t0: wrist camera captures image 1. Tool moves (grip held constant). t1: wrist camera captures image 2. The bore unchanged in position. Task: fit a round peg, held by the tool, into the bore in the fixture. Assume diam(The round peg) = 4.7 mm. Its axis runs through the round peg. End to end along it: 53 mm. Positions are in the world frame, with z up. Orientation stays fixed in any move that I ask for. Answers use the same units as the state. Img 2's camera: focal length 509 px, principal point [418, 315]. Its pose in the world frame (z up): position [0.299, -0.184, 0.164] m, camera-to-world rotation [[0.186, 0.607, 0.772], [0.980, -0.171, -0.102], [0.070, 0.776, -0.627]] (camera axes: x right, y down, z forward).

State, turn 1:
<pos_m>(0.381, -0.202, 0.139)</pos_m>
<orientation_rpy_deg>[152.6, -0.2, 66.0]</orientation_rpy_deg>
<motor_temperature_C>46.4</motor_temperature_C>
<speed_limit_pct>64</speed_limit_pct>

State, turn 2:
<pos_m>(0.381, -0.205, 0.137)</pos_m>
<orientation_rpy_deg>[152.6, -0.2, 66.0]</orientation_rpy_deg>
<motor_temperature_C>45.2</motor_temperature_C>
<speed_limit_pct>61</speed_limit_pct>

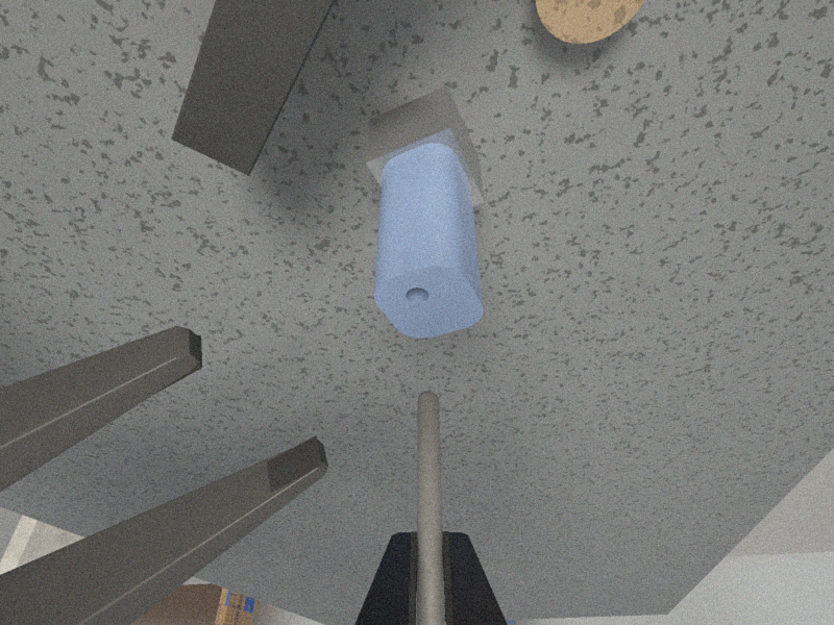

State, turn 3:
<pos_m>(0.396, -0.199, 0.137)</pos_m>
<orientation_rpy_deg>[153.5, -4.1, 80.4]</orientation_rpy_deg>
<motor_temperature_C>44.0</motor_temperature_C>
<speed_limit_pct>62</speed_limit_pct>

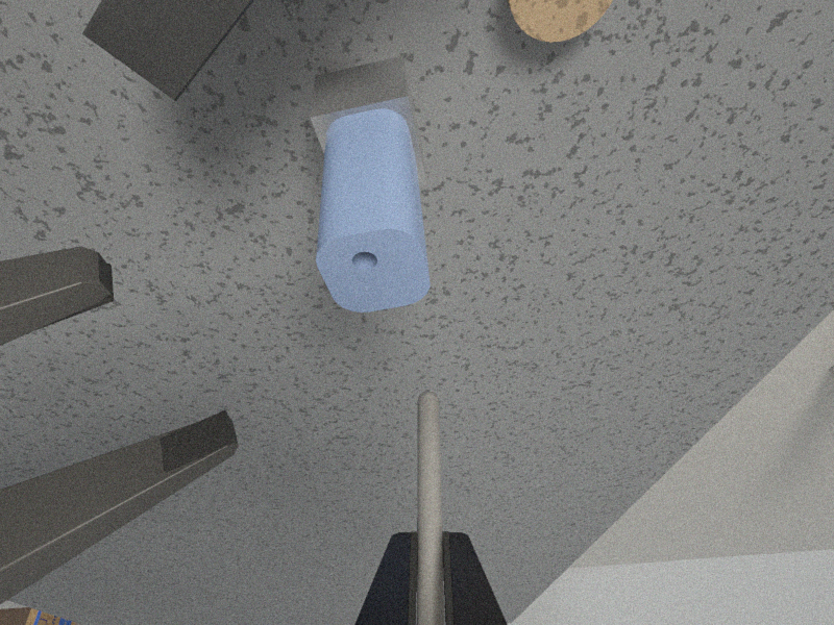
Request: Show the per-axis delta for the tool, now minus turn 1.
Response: (0.015, 0.003, -0.002)
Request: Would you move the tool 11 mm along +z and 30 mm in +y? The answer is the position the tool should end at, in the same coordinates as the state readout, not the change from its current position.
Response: (0.396, -0.169, 0.148)
